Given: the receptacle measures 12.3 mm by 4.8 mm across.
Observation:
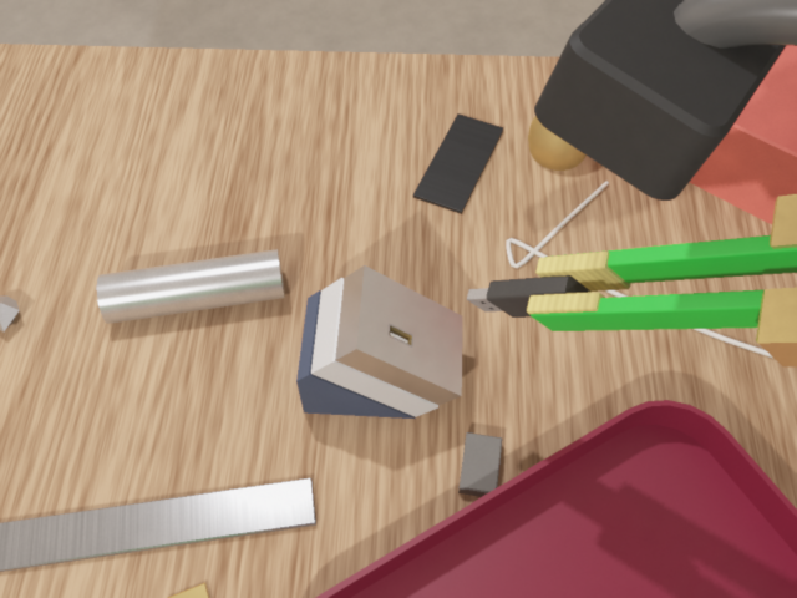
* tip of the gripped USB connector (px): [477, 300]
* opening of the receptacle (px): [400, 335]
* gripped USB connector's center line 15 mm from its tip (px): [507, 299]
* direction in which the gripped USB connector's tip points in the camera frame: [-0.69, 0.05, 0.72]
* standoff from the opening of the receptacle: 42.5 mm
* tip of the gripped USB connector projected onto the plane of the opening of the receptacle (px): [404, 338]
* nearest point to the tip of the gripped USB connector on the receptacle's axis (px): [473, 297]
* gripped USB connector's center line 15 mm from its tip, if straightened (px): [505, 285]

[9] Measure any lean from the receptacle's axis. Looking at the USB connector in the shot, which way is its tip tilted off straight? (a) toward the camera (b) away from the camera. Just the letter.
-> b

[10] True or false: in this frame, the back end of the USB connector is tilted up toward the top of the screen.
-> False

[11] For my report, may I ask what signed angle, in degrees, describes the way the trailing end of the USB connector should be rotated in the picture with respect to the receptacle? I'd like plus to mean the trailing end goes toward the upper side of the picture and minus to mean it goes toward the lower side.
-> +18°

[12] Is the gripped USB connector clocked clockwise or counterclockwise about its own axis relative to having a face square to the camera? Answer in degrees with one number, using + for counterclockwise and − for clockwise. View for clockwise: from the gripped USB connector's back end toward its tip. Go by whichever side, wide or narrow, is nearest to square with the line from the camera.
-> -26

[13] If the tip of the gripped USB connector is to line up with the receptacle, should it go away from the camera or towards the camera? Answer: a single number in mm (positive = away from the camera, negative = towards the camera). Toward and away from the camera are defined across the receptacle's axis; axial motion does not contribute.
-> -1.1
